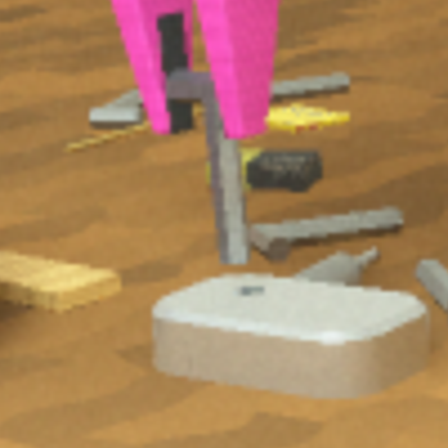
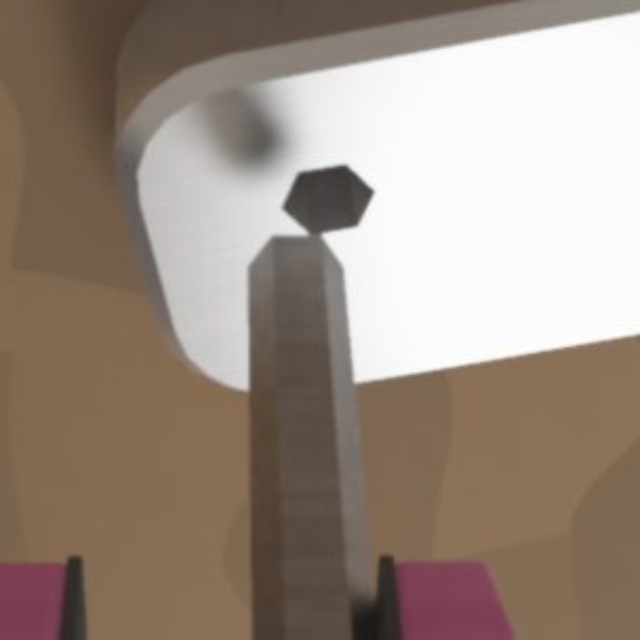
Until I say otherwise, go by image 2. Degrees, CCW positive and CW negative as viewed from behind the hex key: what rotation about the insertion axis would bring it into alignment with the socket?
10°
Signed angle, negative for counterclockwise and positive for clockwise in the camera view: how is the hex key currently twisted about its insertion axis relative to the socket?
10°
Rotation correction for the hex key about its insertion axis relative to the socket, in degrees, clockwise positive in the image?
-10
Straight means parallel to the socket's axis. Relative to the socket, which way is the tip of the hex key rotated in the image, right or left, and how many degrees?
Right, 3 degrees
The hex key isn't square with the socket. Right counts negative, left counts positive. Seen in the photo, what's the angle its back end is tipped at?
3°
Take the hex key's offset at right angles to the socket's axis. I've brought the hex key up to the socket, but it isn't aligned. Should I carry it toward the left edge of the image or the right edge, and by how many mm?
The right edge, 3 mm
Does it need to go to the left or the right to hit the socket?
right
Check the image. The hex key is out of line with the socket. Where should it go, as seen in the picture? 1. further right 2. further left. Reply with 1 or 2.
1
